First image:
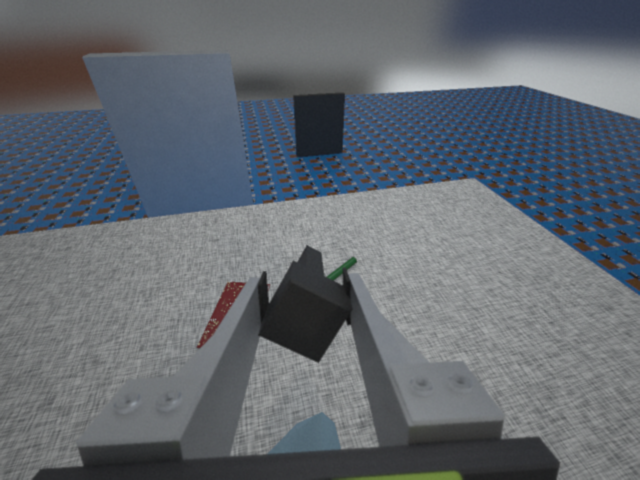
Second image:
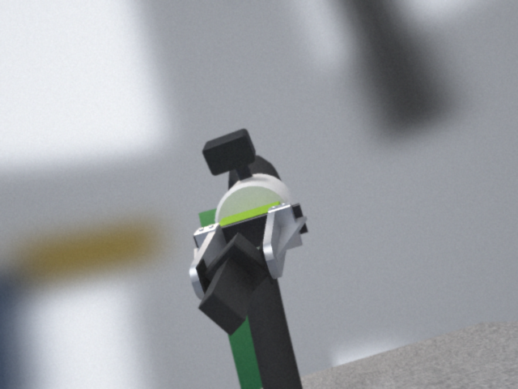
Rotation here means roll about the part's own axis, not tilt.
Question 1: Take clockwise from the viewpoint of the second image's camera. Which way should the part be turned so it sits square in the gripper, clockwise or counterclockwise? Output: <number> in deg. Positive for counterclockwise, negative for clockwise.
-31.0

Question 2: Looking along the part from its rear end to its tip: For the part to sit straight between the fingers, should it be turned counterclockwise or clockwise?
Counterclockwise

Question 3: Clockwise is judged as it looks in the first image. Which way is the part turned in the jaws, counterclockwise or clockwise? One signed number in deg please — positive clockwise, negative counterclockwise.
+31.0

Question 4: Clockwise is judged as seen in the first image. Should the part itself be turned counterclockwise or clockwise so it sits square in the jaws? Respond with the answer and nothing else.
Counterclockwise

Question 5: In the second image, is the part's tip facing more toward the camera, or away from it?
Toward
